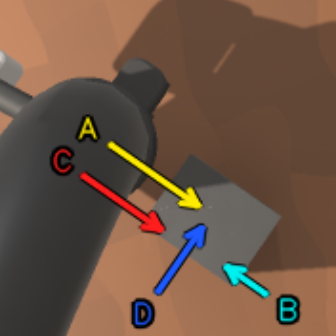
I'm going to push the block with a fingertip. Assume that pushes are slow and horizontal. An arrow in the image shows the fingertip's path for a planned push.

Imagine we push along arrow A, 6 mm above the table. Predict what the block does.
It slides along with almost no turn.

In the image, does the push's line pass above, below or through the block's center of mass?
Through it

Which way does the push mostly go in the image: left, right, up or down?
right
